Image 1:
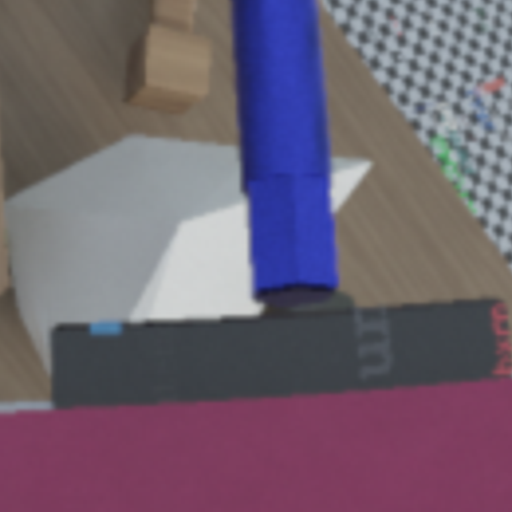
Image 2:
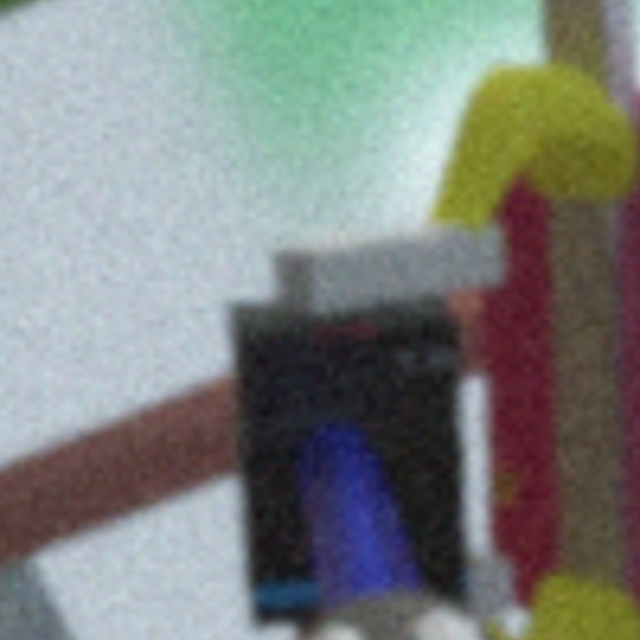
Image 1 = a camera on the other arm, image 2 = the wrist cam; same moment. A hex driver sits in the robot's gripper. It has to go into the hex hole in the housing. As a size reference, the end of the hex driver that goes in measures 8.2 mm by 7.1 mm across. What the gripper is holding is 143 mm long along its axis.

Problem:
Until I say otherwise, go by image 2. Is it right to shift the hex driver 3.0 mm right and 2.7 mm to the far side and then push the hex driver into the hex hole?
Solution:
No. That move goes the wrong way. Tilt the hex driver's tail end 2 degrees to the far side, pivoting on its tip. Move the hex driver 3.0 mm left and 2.7 mm to the far side. Then guide it straight in.
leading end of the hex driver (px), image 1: (294, 298)
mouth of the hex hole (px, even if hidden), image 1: (255, 345)
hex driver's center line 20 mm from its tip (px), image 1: (279, 82)
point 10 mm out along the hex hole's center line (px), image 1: (247, 233)
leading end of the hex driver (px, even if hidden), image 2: (336, 457)
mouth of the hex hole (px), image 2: (315, 480)
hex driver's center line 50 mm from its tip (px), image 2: (367, 587)
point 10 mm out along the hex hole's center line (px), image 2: (322, 504)
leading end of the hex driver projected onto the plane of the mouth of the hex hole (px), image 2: (333, 449)
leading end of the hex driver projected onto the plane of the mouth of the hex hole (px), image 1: (297, 339)

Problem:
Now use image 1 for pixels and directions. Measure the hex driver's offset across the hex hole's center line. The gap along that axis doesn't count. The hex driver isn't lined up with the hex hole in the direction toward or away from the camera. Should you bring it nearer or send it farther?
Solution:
Farther

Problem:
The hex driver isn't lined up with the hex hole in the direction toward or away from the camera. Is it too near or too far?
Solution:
Too near
